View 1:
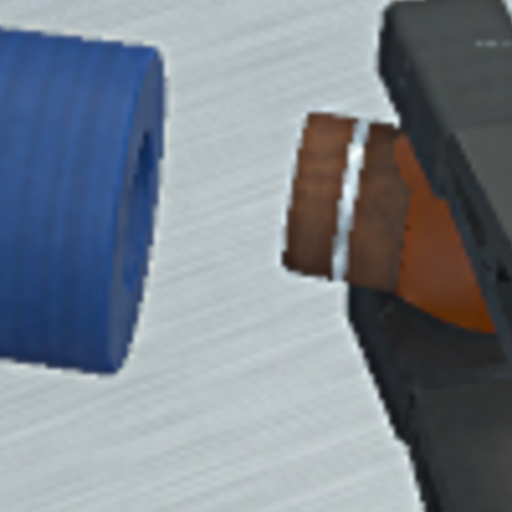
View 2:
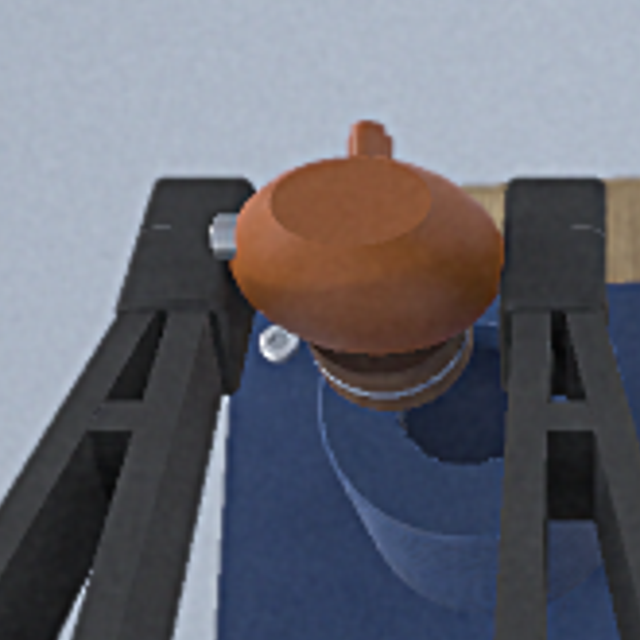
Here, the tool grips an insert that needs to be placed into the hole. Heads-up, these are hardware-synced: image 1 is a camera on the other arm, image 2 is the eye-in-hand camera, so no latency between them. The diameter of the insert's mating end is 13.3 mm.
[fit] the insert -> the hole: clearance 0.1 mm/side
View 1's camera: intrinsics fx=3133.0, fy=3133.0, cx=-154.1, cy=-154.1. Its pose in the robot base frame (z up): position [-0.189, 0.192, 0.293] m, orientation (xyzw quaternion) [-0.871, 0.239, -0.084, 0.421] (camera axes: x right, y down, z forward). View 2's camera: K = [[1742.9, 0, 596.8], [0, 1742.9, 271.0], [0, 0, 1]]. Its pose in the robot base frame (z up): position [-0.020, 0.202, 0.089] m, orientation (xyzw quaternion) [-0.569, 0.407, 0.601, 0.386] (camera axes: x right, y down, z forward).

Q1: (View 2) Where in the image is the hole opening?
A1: (469, 391)

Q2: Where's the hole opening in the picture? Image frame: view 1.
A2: (138, 211)

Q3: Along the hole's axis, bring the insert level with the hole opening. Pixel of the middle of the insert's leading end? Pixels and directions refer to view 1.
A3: (139, 169)

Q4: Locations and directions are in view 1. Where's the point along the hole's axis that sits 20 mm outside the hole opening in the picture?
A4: (381, 245)

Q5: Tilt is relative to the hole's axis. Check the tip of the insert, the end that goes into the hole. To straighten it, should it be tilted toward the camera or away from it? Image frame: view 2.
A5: Toward the camera

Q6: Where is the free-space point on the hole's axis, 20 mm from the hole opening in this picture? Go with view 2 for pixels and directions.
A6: (443, 301)

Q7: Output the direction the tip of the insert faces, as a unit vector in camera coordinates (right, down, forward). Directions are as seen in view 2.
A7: [0.01, 0.40, 0.92]

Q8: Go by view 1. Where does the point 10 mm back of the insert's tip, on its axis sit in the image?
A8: (419, 212)

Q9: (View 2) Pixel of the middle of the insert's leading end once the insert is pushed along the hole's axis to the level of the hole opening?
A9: (415, 393)

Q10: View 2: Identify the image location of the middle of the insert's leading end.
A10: (394, 337)

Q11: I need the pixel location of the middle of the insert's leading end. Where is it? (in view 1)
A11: (296, 190)

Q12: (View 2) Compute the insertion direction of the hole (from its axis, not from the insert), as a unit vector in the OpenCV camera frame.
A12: [0.04, 0.42, 0.91]
